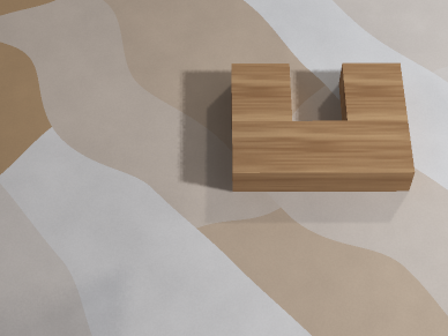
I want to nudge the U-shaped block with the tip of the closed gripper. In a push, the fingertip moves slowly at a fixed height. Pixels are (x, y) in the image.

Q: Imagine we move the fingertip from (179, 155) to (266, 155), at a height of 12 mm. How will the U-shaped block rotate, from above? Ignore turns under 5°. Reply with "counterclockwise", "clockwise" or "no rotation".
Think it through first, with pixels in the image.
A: In the image, it goes mostly right.
The center of mass is at (318, 131). Projected to the push's height, it's at (319, 127).
The push's line passes below the center of mass.
Pushing right, below the center of mass, turns it counterclockwise.
Answer: counterclockwise
